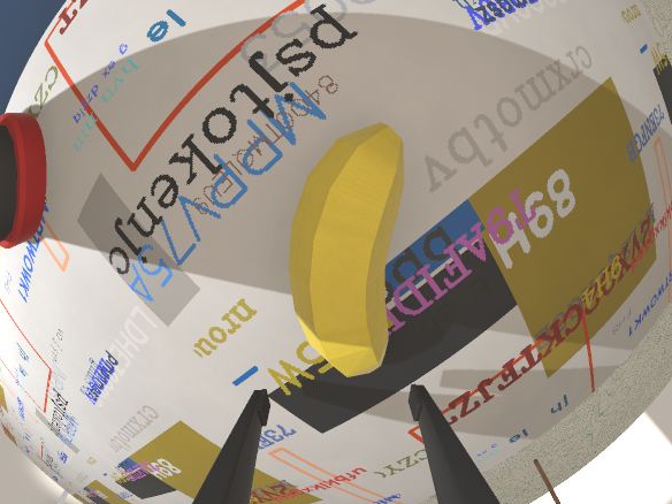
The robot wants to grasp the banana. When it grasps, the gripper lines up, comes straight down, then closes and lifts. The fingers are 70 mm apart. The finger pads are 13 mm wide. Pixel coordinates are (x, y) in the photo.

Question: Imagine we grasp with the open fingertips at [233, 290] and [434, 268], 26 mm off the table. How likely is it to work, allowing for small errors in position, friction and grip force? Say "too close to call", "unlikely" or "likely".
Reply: too close to call
